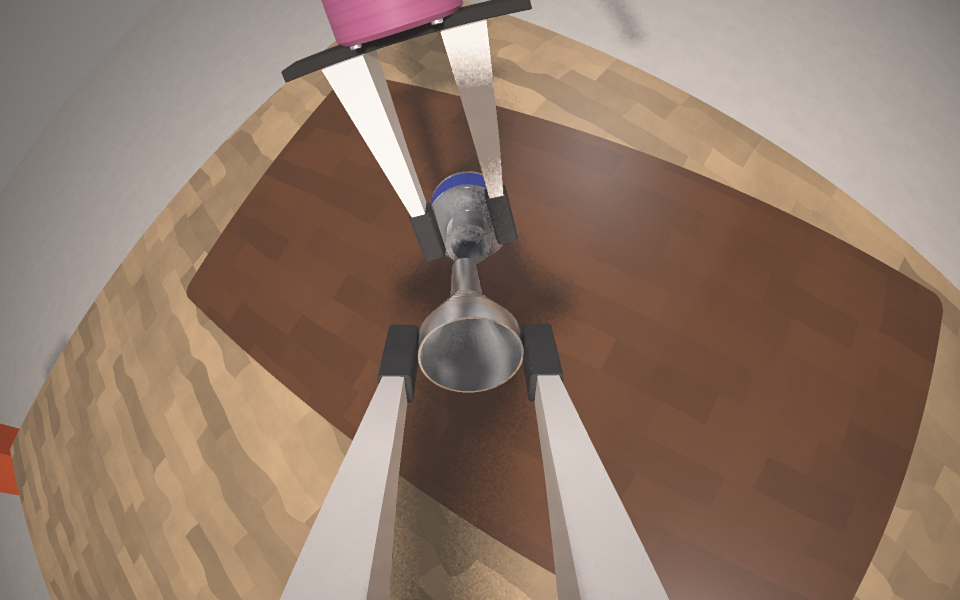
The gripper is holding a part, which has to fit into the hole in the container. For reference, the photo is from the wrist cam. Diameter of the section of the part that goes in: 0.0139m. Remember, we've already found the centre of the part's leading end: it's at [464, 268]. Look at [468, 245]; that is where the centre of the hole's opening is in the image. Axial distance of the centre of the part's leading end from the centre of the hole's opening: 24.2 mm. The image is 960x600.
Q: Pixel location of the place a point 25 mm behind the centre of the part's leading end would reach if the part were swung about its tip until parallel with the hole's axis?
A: [463, 297]
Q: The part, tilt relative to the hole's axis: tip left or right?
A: left
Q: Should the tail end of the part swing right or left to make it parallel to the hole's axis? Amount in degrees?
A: 3° left
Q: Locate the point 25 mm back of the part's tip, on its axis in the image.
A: [466, 301]
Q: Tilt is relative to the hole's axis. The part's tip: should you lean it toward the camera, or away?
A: away
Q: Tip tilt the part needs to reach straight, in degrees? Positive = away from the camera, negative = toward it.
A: +5°
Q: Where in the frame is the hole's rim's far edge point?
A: [468, 260]
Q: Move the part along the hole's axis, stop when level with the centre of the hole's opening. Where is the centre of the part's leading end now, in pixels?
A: [464, 245]
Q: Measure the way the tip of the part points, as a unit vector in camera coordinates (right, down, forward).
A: [-0.07, -0.61, 0.79]
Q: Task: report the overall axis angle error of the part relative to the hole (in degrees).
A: 6
